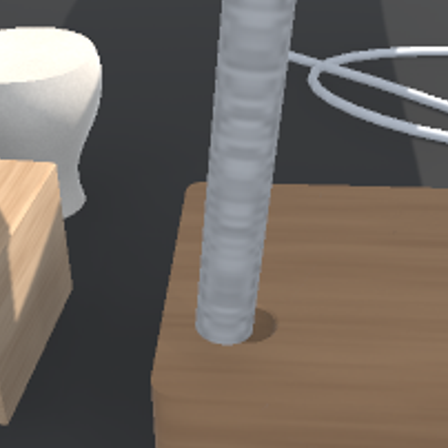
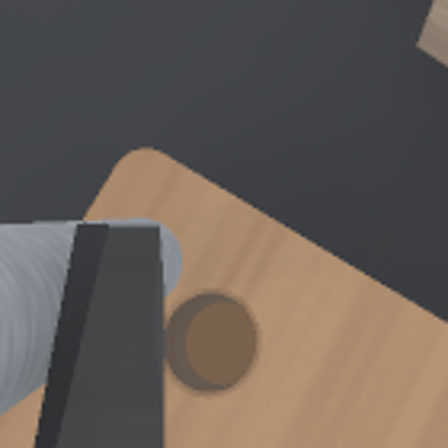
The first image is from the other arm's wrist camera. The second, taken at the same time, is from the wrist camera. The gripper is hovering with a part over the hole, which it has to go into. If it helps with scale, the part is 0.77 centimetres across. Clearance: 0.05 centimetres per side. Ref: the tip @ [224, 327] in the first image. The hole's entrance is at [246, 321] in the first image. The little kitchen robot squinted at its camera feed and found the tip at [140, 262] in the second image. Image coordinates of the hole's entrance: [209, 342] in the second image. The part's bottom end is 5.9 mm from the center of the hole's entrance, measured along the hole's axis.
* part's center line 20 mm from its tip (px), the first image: [238, 194]
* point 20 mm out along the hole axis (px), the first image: [249, 204]
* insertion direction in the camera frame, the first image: [0.01, 0.79, 0.61]
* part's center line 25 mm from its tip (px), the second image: [100, 276]
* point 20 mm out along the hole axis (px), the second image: [192, 341]
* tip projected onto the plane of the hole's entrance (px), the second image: [147, 266]
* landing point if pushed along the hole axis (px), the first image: [223, 359]

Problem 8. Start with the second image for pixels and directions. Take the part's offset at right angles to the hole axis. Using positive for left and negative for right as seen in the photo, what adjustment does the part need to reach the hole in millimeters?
-6.0 mm

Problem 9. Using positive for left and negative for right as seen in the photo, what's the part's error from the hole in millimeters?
+6.0 mm

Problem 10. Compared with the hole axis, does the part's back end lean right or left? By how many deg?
0 deg

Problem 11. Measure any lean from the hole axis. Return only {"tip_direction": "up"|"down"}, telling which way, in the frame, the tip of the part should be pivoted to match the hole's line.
{"tip_direction": "down"}

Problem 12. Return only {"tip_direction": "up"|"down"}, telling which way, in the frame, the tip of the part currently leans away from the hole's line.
{"tip_direction": "up"}

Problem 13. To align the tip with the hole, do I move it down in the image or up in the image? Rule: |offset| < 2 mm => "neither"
down

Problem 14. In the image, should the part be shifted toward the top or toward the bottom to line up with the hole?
Toward the bottom

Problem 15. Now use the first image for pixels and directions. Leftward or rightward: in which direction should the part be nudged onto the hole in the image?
Rightward
